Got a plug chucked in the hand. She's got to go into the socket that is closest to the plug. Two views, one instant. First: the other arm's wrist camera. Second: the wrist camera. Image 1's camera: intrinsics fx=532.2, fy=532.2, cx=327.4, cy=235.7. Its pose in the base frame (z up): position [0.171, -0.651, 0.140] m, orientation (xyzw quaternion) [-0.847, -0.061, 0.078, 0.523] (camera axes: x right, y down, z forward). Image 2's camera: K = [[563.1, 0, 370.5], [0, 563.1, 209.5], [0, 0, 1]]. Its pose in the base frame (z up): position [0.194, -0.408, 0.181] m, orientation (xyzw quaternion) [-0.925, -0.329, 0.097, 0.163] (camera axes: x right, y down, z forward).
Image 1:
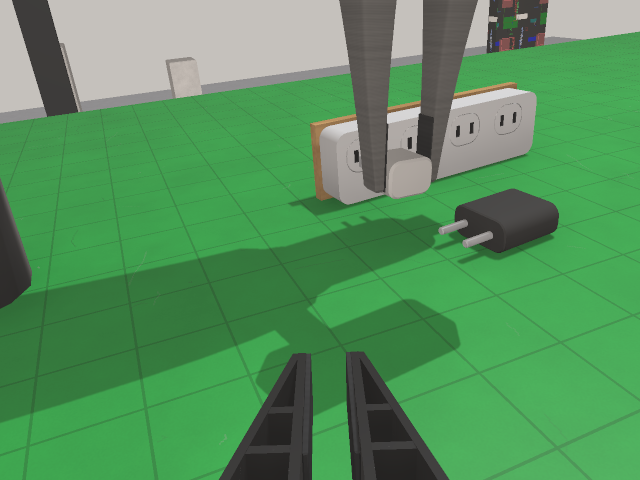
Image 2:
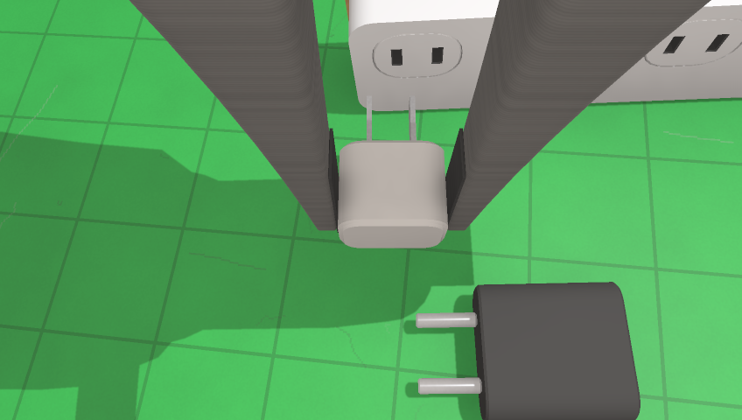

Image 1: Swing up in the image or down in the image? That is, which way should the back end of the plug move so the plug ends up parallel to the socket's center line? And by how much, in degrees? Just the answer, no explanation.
0.0°

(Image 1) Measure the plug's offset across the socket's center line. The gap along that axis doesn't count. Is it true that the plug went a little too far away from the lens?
No

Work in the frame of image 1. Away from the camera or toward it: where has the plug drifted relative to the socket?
Toward it

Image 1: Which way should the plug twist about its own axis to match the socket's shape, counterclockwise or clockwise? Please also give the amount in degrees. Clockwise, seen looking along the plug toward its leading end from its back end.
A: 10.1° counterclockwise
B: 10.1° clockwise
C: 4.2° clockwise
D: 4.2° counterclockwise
D

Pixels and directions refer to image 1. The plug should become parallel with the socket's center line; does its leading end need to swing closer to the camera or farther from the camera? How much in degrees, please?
0.0°
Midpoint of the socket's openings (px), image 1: (364, 154)
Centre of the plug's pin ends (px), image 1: (368, 159)
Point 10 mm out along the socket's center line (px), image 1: (373, 157)
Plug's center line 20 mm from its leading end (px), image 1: (387, 167)
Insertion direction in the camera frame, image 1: [-0.49, -0.36, 0.80]
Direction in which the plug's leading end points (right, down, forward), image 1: [-0.49, -0.36, 0.80]
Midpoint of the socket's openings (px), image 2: (417, 56)
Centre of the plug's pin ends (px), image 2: (390, 100)
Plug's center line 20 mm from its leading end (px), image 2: (391, 160)
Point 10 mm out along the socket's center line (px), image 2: (418, 83)
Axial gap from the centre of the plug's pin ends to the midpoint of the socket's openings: 17.4 mm
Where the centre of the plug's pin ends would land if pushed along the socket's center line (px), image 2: (389, 52)
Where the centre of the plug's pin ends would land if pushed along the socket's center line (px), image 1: (353, 153)

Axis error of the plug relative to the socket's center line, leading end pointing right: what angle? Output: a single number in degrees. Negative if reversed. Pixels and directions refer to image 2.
0.0
